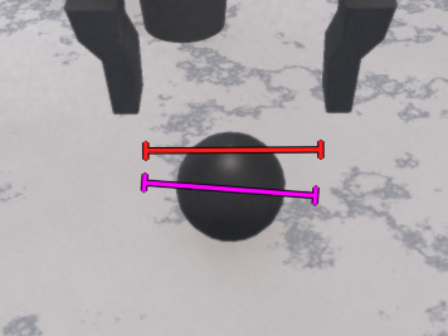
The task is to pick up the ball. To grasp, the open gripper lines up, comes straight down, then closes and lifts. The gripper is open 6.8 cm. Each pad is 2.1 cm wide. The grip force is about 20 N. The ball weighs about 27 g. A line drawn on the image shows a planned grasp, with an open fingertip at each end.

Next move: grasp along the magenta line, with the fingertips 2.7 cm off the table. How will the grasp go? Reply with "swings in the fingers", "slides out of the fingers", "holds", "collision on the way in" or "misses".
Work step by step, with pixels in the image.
Open fingertips: [144, 182] and [315, 195]
Way in: clear.
The fingers overlap it by 1.7 cm from their tips.
Width at the pads: 4.2 cm
Once gripped, the pads press on it about 10° from head-on.
Weight: about 27 g
Center of mass: [230, 186], 0.7 cm horizontally from the middle of where it's gripped
The pads can hold that.
Answer: holds
